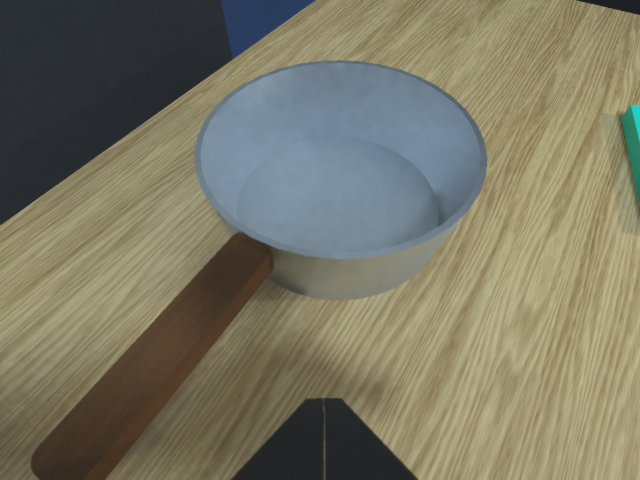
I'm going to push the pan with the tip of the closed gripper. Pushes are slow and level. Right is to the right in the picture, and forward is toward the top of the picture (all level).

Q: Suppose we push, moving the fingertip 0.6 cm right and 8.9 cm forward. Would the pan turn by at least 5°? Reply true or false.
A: false

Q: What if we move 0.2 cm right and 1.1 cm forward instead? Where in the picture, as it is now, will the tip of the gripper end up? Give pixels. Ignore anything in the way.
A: (328, 378)

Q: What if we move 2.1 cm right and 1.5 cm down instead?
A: (374, 417)
